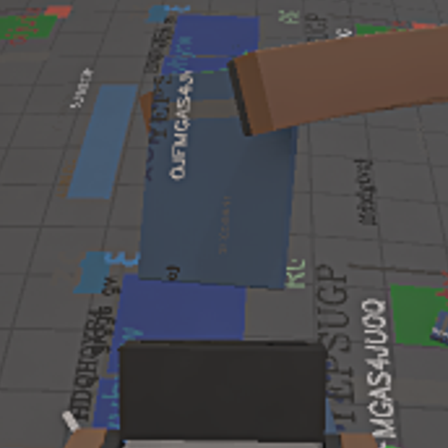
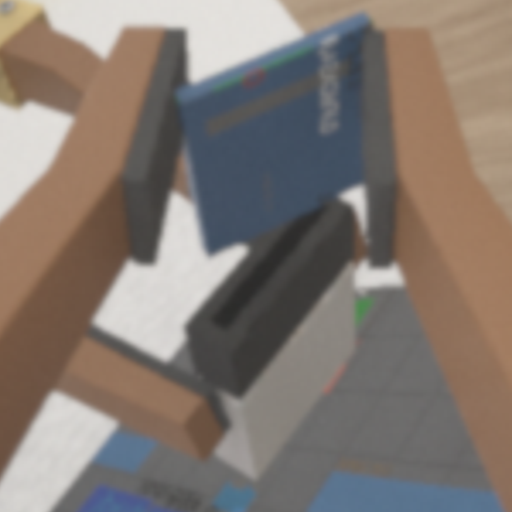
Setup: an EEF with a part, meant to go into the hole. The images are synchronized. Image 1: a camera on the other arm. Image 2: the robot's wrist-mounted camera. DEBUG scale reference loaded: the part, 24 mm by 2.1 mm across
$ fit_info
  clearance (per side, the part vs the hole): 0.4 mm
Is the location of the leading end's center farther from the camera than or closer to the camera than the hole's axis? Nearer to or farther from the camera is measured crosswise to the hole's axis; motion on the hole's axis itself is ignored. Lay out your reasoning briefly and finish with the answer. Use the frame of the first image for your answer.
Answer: The first image: leading end at [207, 284], hole at [223, 342]
The second image: leading end at [285, 215], hole at [271, 261]
Let g be the gap along the axis, d the offset away from the first image's camera, and s the offset to the right in the first image
s ≈ -2.4 mm
In the first image it looks 8.6 mm out along the axis: 0.99 g + 0.13 d = 8.6
In the second image it looks 2.5 mm across the axis (right is positive): 0.8 d - 0.6 s = 2.5
Solving: g = 8.5 mm, d = 1.3 mm
Answer: farther
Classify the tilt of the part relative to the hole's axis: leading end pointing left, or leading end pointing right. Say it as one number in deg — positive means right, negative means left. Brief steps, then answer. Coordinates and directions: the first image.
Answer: Leading end at [207, 284]
30 mm back along its center line: [224, 84]
If it were straight, that would be at [211, 81]
The difference has a component of 13.2 px right
At about 6.86 px/mm, that's 13.2 / 6.86 = 1.9 mm
Its back end leans asin(1.9 / 30) = 4° that way, so its leading end points left
Answer: -4
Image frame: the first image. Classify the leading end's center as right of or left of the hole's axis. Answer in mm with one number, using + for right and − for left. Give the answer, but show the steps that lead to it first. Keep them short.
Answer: Leading end at [207, 284], hole at [223, 342]
Gap along the axis ≈ 8.5 mm
Pushed straight in, it lands at [207, 341]
Its miss has a component of 16.2 px left
Scale that way ≈ 6.78 px/mm
Offset = 16.2 / 6.78 = 2.4 mm
Answer: -2.4
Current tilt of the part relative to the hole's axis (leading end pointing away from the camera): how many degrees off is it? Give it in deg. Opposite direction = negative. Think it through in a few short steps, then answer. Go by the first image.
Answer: If it were straight, the part would be seen about 86° from end-on
It's seen about 90° from end-on
Its back end leans 90 - 86 = 4° farther from the camera, so its leading end points closer to the camera
Answer: -4
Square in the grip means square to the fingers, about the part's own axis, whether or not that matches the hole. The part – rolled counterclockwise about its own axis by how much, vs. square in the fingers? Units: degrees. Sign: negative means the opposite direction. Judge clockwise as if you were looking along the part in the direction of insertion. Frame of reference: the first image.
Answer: 30
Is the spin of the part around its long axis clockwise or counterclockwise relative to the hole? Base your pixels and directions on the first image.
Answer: clockwise
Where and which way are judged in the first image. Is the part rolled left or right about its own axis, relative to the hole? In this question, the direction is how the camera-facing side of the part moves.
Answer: left
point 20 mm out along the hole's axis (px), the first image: [225, 205]
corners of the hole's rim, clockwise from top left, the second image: [312, 198], [329, 206], [226, 329], [208, 319]
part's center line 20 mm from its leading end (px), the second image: [279, 122]
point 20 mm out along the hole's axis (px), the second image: [261, 167]
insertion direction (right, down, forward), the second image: [-0.01, 0.72, 0.70]
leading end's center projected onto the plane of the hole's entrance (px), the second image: [288, 253]
